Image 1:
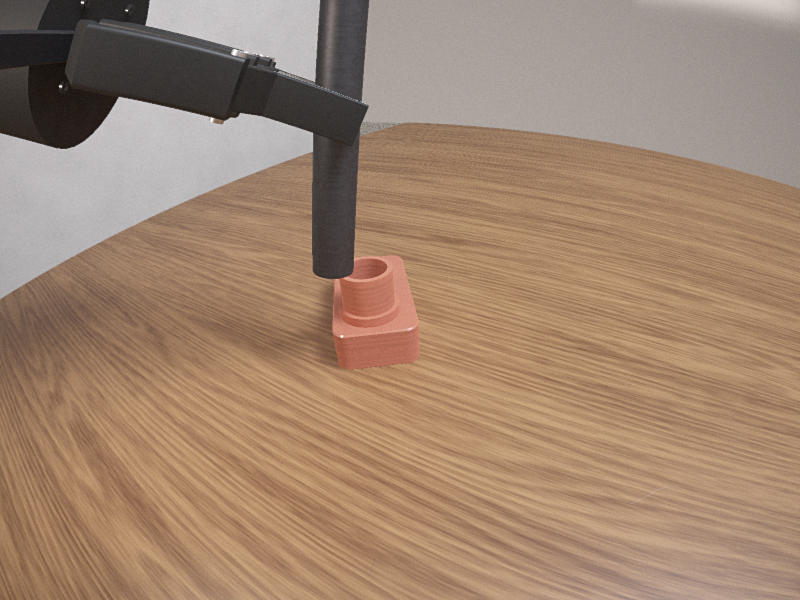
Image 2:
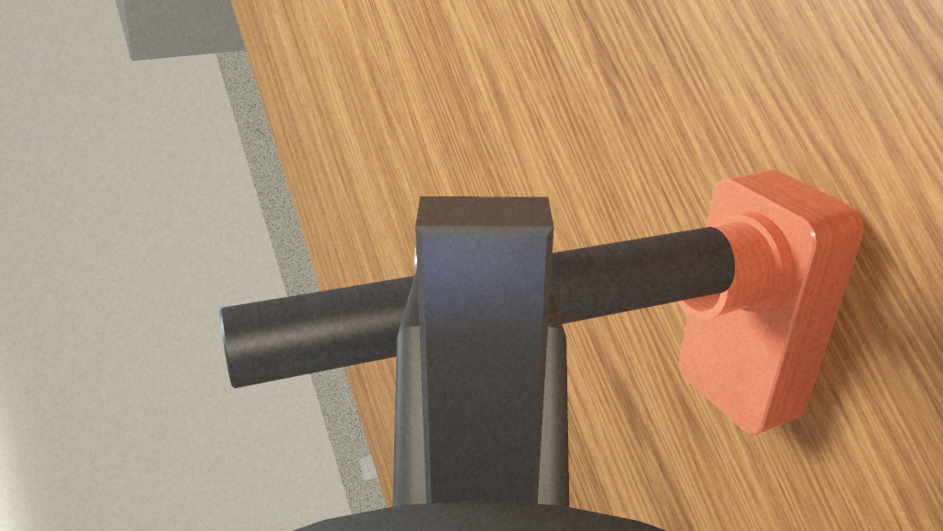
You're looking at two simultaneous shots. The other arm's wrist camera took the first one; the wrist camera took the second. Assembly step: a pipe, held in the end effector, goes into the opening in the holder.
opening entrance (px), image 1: [365, 268]
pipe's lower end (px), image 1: [333, 269]
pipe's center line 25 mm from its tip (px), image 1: [334, 209]
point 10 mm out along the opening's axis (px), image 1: [362, 247]
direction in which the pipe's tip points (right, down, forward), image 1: [-0.08, 0.86, 0.50]
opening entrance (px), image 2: [695, 276]
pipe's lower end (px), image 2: [713, 260]
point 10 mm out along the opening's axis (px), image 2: [666, 284]
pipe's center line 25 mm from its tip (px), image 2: [623, 276]
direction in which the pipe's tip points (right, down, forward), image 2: [0.94, -0.16, 0.29]
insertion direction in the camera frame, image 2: [0.89, -0.21, 0.41]
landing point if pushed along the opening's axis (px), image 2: [739, 253]
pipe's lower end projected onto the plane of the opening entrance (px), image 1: [335, 287]
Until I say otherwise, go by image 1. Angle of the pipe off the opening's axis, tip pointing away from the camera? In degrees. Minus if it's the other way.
0
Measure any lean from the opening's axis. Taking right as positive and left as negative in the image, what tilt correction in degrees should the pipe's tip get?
8°
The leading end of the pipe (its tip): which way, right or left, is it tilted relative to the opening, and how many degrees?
Left, 8°
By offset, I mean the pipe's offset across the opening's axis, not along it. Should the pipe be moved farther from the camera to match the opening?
Yes
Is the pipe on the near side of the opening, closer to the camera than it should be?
Yes
